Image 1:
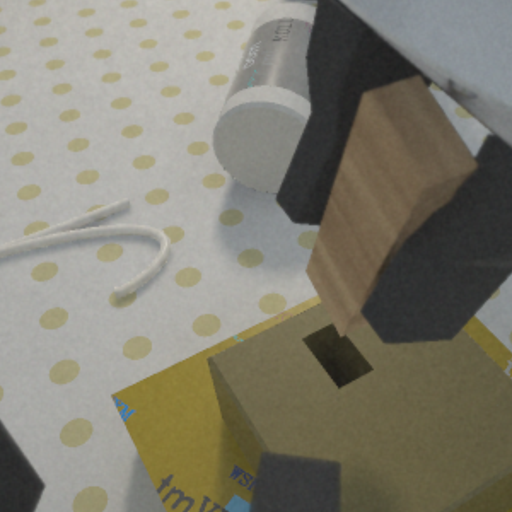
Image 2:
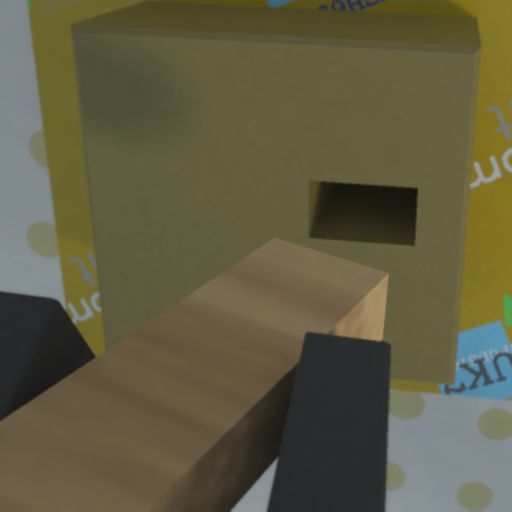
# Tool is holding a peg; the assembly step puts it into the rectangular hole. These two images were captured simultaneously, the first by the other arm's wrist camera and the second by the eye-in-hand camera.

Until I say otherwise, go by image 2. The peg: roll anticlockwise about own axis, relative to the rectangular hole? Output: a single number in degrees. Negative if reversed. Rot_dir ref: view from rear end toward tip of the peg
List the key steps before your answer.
Across its tip, its midline runs from [281, 268] to [382, 301]
Matched to the rectangular hole, that would run from [281, 271] to [383, 298]
So it's rolled about 3° clockwise
Final answer: -3

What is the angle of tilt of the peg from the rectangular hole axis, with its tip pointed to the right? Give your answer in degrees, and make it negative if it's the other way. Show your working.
Tip at [330, 284]
30 mm back along its center line: [204, 394]
If it were straight, that would be at [286, 413]
The difference has a component of 85.9 px to the left
At about 8.65 px/mm, that's 85.9 / 8.65 = 9.9 mm
Its rear end leans asin(9.9 / 30) = 19° that way, so its tip points to the right
Final answer: 19

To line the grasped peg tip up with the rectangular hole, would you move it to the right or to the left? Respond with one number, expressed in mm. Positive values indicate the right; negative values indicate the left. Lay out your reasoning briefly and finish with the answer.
Tip at [330, 284], rectangular hole at [362, 213]
Gap along the axis ≈ 26.8 mm
Pushed straight in, it lands at [354, 214]
Its miss has a component of 7.2 px to the left
Scale that way ≈ 5.33 px/mm
Offset = 7.2 / 5.33 = 1.4 mm
Final answer: 1.4

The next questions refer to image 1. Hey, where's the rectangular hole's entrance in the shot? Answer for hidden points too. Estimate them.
[337, 353]

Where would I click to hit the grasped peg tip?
[341, 296]

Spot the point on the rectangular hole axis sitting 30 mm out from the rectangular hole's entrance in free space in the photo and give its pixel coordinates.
[336, 285]

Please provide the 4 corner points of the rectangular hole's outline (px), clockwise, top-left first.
[301, 338], [335, 321], [374, 369], [339, 388]

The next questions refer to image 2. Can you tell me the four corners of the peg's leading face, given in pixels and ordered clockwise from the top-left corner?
[282, 242], [385, 274], [380, 328], [280, 293]

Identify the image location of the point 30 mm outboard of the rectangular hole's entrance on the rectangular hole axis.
[337, 294]

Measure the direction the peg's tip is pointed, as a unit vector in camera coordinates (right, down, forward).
[0.42, -0.28, 0.86]

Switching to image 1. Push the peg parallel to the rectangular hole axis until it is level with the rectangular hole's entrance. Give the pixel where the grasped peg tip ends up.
[340, 357]

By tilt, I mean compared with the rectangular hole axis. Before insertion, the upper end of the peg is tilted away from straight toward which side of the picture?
Right

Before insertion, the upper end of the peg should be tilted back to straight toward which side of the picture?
Left
